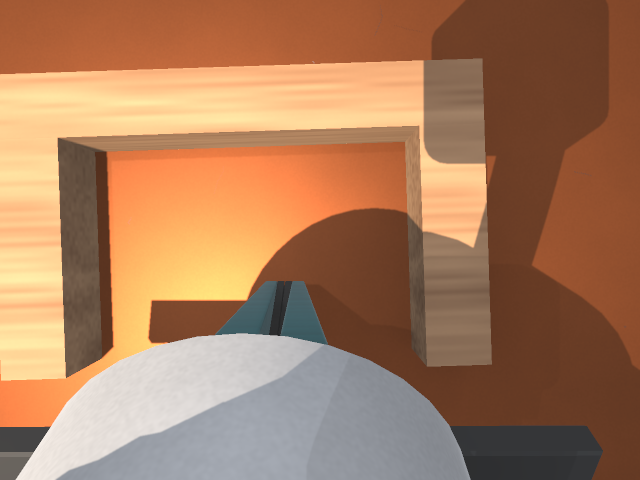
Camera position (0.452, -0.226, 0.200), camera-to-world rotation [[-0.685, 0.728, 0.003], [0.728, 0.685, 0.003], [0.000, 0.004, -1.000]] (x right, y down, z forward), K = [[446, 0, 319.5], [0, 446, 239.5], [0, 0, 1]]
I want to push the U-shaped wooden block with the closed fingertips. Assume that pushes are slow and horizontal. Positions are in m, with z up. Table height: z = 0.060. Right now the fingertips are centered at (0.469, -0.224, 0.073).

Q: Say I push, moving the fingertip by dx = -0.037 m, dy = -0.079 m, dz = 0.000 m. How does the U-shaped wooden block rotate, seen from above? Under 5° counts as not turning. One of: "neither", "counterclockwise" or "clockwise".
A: neither

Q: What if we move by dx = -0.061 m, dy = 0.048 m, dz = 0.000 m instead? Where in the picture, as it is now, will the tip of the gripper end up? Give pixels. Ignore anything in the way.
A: (554, 247)
